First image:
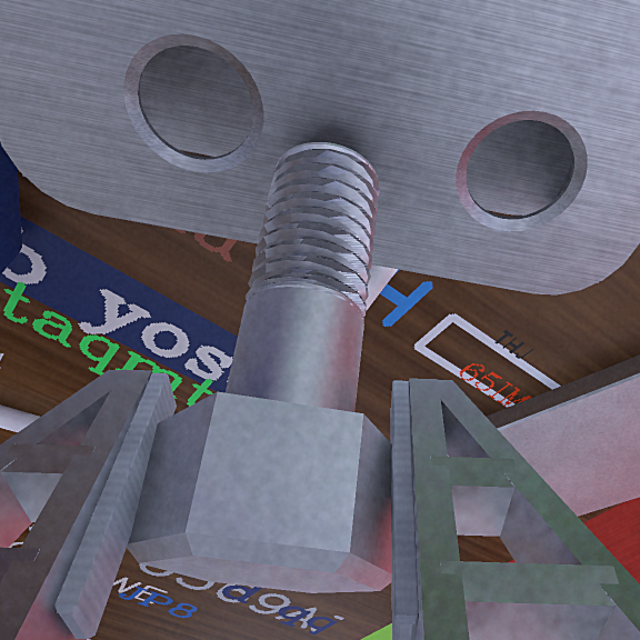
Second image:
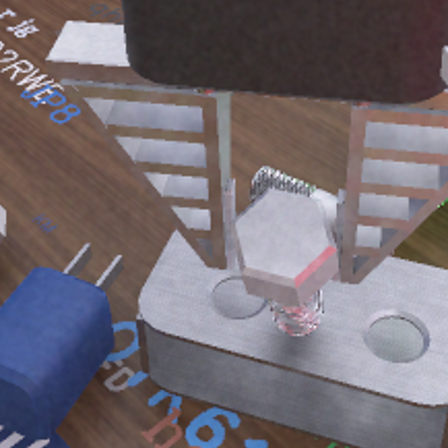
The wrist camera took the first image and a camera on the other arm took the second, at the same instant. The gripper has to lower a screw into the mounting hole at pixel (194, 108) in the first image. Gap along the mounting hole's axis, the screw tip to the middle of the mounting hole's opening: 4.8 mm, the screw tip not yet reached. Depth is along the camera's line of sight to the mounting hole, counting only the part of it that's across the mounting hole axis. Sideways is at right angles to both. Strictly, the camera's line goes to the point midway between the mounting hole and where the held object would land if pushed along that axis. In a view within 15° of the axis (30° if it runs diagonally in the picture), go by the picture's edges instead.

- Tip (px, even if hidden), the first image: (327, 179)
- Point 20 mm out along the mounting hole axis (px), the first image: (154, 169)
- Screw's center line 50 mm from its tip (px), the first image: (270, 525)
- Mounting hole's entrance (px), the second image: (237, 294)
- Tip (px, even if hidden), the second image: (297, 311)
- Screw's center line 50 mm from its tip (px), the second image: (283, 242)
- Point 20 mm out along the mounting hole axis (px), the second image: (237, 249)
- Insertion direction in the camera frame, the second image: [0.03, 0.80, 0.60]
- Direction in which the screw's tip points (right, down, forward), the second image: [0.15, 0.54, 0.83]
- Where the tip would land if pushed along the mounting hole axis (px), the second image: (297, 322)
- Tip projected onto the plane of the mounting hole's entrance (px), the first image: (329, 165)
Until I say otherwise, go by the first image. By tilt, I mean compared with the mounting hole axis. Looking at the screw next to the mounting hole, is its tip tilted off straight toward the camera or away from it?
Its tip is tilted off toward the camera.
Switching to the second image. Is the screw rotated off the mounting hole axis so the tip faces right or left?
Right
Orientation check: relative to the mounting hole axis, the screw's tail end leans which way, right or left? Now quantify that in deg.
Left, 6°
